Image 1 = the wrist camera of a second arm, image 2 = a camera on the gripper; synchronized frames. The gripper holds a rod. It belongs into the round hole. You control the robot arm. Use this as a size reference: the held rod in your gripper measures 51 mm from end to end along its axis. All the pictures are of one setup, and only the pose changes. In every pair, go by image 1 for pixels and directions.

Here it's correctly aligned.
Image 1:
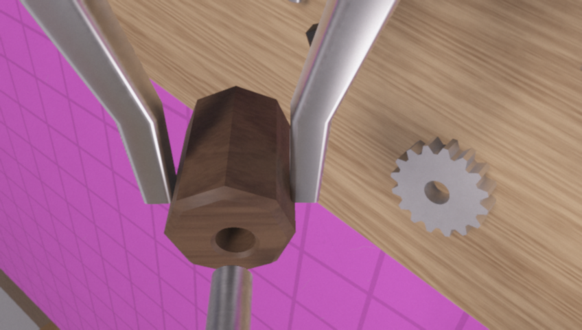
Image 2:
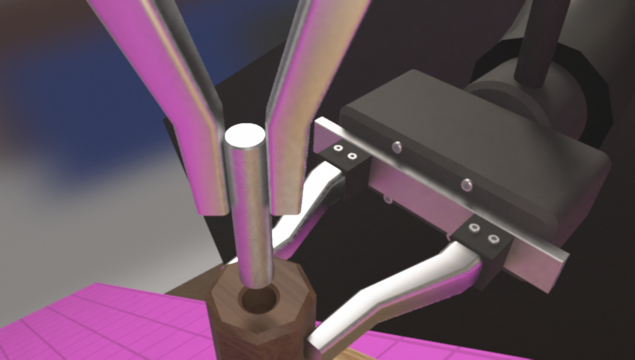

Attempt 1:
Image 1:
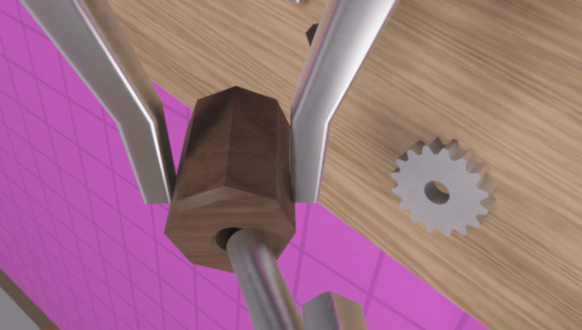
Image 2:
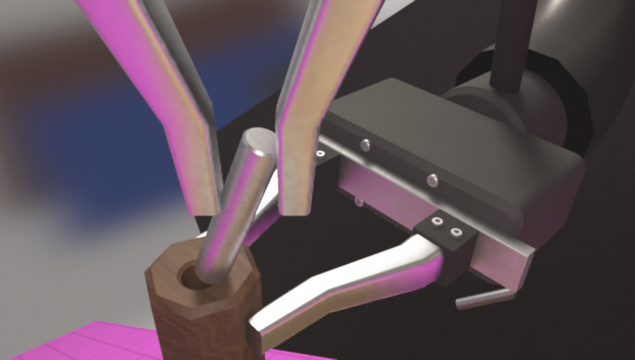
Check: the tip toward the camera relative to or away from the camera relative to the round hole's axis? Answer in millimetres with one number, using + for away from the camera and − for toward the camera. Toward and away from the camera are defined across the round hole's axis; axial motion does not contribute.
-2.7
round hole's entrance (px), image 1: (235, 243)

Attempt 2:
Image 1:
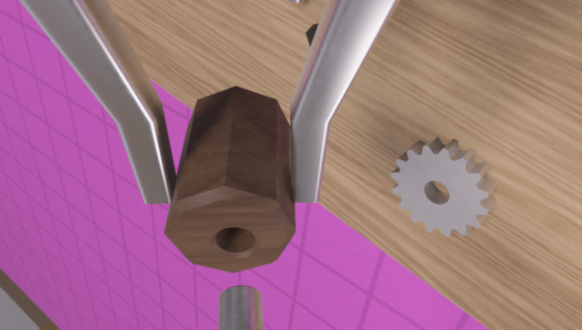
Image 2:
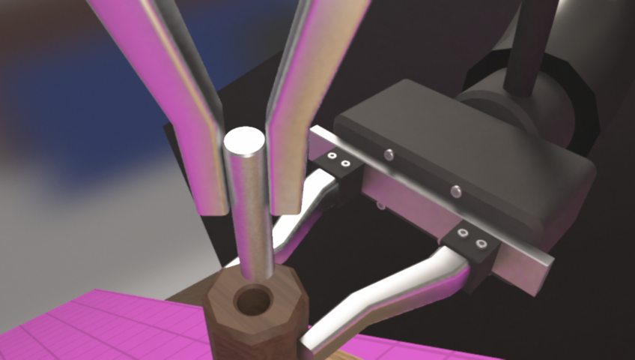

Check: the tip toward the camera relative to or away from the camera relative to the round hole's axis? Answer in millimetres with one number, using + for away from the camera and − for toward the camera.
-1.1
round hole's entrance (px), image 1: (235, 243)

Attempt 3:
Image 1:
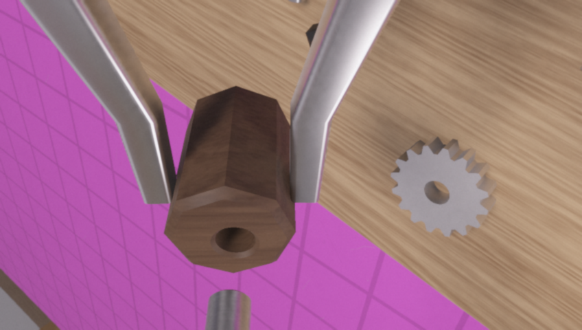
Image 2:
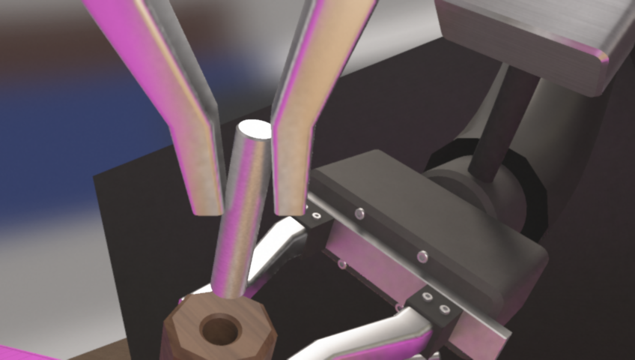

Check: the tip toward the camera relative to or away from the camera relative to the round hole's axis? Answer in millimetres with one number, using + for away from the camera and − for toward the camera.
+0.1
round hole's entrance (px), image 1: (235, 243)
